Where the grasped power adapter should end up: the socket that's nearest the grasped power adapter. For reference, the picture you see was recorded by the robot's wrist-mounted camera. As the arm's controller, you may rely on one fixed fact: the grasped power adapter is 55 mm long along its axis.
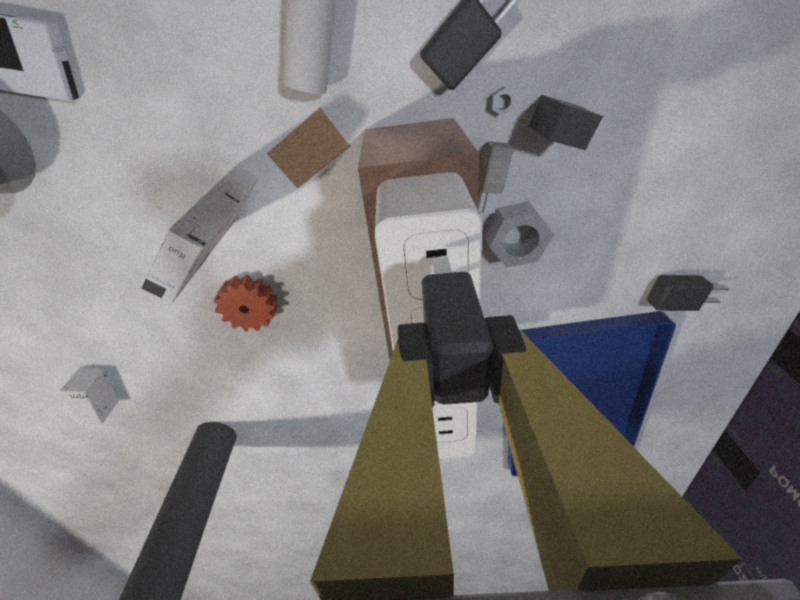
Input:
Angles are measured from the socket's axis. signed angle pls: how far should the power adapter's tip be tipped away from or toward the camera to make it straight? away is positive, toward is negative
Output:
+2.8°

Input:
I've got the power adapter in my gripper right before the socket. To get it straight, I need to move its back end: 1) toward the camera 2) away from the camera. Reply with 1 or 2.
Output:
1

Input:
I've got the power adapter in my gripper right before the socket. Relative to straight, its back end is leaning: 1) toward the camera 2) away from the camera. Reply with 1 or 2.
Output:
2

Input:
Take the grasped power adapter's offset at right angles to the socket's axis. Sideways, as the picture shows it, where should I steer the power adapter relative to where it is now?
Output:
Further left

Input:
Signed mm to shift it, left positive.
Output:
1 mm
